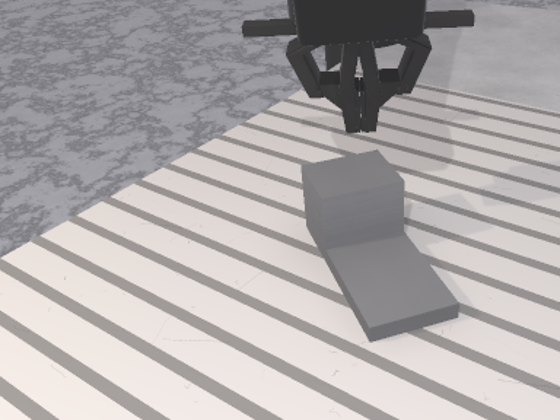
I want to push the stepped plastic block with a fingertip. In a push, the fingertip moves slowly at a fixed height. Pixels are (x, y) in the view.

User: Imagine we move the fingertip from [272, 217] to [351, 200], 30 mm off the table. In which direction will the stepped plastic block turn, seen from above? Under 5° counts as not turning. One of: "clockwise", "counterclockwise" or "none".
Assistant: clockwise
